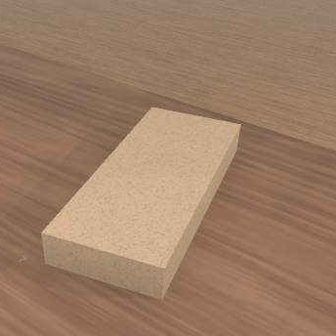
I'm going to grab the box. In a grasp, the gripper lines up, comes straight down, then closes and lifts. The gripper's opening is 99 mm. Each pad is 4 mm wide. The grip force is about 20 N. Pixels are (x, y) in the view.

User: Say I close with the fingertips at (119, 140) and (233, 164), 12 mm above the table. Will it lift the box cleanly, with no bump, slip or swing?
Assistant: Yes.
